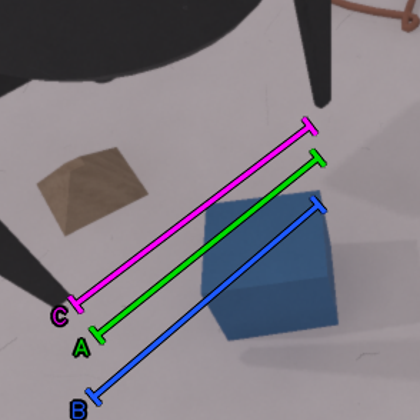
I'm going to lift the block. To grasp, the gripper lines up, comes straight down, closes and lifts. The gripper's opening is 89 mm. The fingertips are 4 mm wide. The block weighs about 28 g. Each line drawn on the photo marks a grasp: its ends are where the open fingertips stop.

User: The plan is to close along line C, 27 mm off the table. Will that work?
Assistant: No.
